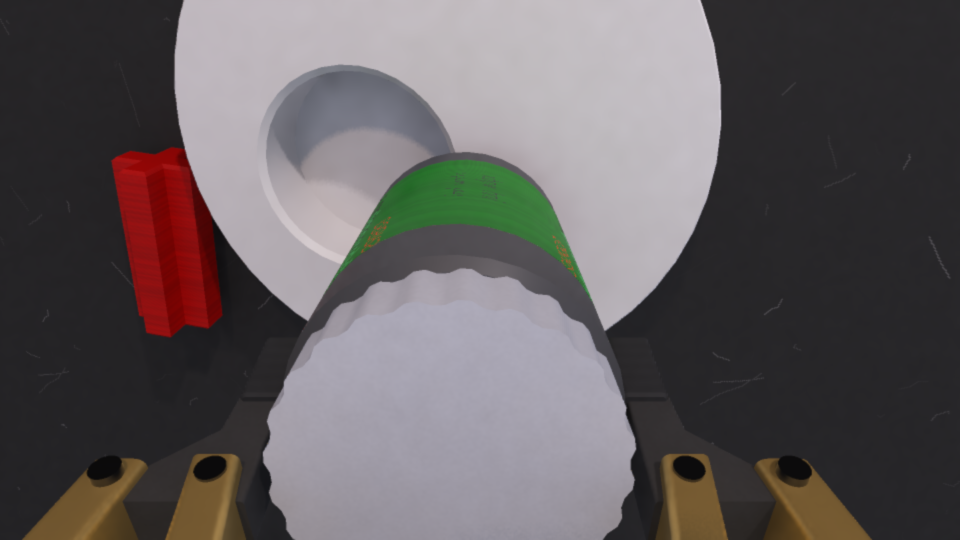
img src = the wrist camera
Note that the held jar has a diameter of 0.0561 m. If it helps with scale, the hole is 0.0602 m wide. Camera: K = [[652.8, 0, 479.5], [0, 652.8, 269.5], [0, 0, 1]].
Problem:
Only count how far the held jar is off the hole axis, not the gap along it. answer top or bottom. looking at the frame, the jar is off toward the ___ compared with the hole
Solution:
bottom

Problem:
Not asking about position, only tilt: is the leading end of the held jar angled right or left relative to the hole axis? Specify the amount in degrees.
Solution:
10.1° left

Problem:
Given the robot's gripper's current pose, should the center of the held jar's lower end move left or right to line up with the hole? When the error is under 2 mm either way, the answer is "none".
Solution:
left

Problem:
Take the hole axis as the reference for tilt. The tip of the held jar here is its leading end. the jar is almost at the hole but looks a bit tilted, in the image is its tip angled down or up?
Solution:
its tip is angled down.

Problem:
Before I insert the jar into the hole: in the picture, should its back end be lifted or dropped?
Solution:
Dropped

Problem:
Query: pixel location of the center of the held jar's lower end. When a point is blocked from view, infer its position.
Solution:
(465, 245)

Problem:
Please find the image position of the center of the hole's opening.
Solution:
(356, 173)

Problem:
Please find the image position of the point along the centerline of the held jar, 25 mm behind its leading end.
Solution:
(463, 275)

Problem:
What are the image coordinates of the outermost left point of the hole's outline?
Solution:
(264, 168)

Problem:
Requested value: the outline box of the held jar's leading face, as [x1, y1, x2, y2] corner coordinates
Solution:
[377, 158, 553, 326]

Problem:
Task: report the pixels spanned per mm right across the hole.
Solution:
3.1

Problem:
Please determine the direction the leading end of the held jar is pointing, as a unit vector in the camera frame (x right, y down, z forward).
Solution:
[0.00, -0.34, 0.94]

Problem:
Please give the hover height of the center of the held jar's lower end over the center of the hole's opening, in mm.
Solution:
9.0

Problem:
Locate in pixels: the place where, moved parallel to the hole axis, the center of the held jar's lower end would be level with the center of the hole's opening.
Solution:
(471, 234)
